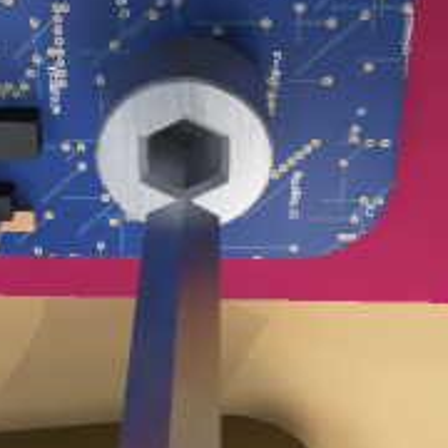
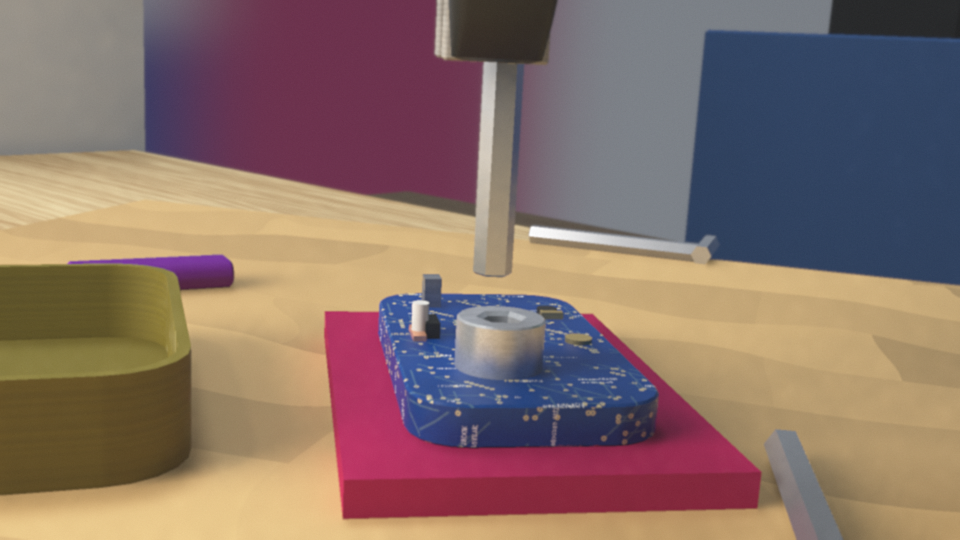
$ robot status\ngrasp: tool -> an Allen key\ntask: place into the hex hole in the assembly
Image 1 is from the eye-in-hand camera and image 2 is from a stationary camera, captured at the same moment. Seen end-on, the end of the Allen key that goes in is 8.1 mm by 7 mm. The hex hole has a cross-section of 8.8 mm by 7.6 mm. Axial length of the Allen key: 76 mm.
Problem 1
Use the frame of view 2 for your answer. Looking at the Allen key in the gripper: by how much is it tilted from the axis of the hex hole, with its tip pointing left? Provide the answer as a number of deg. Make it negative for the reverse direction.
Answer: 0
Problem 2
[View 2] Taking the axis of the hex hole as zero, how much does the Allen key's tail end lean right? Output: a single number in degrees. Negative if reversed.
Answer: 0
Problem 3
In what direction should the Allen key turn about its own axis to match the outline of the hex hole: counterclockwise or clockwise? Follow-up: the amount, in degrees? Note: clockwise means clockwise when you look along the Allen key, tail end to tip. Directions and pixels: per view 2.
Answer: counterclockwise, 2°
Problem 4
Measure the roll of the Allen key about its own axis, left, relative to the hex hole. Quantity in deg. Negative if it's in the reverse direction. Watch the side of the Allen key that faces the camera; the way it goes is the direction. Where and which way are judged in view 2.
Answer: 2
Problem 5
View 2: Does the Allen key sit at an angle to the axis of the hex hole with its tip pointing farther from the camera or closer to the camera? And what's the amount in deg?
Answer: closer, 1°
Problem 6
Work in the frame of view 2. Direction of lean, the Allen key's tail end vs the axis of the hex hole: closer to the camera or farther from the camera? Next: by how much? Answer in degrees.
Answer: farther, 1°
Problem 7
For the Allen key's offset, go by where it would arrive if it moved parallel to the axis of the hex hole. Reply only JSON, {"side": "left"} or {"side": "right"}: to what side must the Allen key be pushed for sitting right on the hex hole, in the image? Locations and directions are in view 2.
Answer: {"side": "right"}
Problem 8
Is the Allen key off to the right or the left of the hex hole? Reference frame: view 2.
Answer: It's off to the left.
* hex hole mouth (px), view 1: [183, 159]
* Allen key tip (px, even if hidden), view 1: [183, 229]
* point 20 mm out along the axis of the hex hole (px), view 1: [179, 281]
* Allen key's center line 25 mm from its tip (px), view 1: [171, 427]
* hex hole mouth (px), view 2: [501, 316]
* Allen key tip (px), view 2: [492, 274]
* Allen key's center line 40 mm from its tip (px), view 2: [503, 75]
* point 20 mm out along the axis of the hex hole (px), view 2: [507, 221]
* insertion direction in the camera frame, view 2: [-0.05, 0.98, 0.21]
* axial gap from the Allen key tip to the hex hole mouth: 9 mm
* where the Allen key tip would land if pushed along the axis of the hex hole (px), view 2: [489, 316]
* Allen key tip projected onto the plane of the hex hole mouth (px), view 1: [184, 179]
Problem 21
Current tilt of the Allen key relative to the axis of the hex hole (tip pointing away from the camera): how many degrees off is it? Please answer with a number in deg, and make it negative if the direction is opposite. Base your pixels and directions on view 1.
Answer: 0
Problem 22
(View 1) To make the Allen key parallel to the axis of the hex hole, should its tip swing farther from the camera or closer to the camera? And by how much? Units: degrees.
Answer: 0°
